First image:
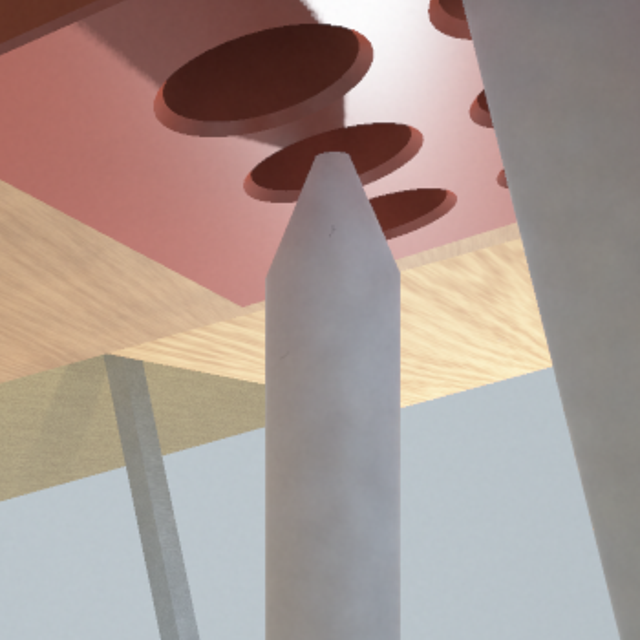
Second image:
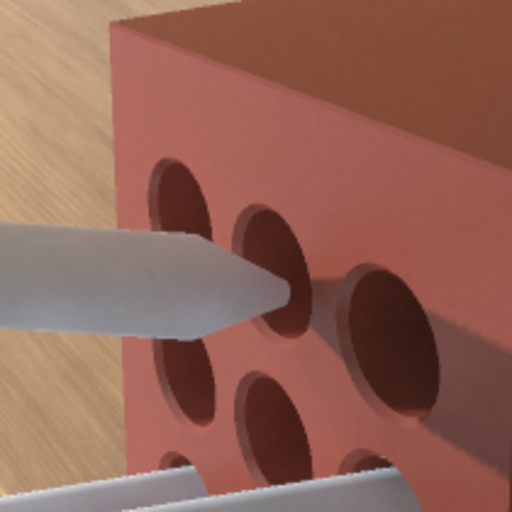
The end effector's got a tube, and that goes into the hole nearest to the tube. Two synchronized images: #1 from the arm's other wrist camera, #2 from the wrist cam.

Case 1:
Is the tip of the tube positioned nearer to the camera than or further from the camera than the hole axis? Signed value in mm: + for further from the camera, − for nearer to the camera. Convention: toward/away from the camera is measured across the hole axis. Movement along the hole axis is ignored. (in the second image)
-2.5

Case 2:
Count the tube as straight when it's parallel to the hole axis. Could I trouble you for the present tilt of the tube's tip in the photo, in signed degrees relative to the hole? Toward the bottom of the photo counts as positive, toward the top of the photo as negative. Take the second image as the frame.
+12°

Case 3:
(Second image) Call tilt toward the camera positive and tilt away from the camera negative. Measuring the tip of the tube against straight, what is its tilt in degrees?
-4°

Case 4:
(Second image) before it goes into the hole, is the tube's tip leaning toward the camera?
no
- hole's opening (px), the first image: (332, 165)
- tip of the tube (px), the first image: (332, 156)
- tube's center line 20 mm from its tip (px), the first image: (332, 412)
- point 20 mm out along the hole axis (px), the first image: (387, 404)
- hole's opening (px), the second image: (269, 275)
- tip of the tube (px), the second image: (282, 292)
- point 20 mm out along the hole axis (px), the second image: (74, 307)
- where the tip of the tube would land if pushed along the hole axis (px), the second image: (286, 292)
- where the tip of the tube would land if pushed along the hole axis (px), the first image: (331, 151)

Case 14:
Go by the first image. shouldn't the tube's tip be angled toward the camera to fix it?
no

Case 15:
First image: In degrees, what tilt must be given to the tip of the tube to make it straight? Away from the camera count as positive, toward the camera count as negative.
+3°
